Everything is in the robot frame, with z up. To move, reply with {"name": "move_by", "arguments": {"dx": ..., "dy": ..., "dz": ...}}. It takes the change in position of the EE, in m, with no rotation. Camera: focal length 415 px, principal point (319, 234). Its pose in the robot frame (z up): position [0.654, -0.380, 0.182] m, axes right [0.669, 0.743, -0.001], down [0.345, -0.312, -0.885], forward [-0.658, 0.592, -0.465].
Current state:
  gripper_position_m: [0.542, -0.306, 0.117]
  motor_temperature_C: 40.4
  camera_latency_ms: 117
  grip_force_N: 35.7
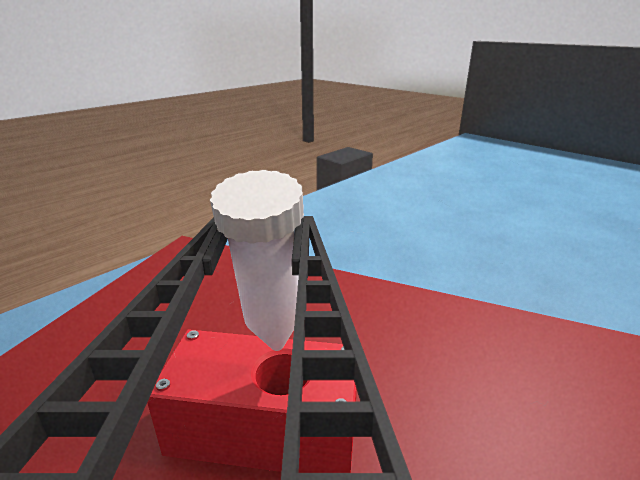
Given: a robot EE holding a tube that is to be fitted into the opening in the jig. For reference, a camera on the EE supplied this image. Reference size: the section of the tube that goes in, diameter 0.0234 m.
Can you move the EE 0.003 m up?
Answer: {"name": "move_by", "arguments": {"dx": 0.000, "dy": 0.000, "dz": 0.003}}

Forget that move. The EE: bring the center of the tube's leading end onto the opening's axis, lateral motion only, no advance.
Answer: {"name": "move_by", "arguments": {"dx": 0.001, "dy": 0.001, "dz": 0.000}}
